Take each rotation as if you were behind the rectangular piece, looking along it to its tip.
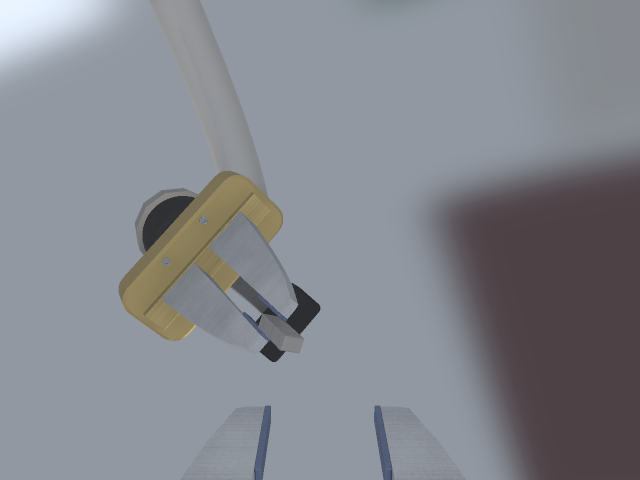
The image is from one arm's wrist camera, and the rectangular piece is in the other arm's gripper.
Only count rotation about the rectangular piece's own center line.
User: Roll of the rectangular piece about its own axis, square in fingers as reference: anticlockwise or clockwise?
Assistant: clockwise
